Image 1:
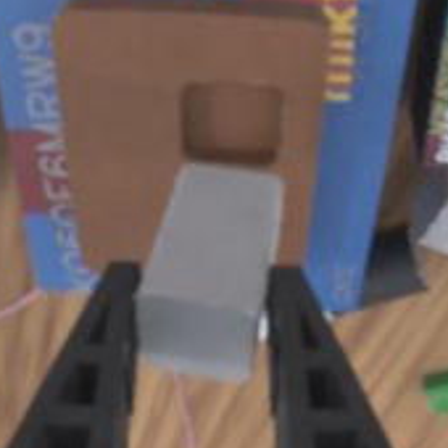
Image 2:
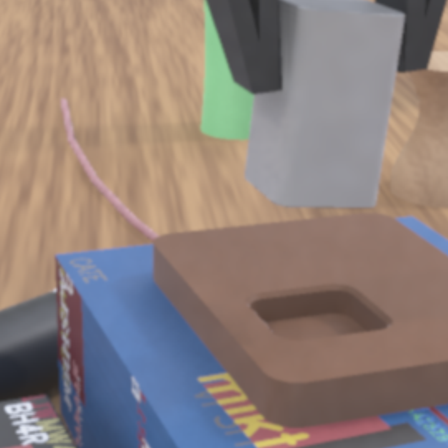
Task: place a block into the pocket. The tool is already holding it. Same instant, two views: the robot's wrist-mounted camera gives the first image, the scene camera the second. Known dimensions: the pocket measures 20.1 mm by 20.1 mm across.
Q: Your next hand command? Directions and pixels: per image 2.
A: Swing the block's back end 5° to the left and 3° nearer to the camera, pivoting on its tip. Move the block 2 mm to the right and 3 mm nearer to the camera. Then push it straight in.

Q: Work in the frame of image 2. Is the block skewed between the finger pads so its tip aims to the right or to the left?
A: Left
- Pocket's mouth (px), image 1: [232, 126]
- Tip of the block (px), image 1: [230, 207]
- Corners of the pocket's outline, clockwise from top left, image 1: [182, 82], [286, 88], [279, 169], [183, 162]
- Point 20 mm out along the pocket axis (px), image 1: [225, 189]
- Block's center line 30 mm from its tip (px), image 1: [197, 329]
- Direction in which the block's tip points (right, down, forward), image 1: [0.17, -0.72, 0.67]
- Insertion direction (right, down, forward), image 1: [0.07, -0.73, 0.68]
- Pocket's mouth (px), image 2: [317, 310]
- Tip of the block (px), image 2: [308, 191]
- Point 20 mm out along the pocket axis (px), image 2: [322, 202]
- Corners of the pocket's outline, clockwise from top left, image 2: [244, 296], [346, 283], [394, 325], [286, 340]
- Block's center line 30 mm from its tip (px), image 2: [332, 16]
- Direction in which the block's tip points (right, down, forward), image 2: [-0.12, 0.94, 0.32]
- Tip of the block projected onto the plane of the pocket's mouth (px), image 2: [304, 304]
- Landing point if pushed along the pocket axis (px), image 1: [237, 140]
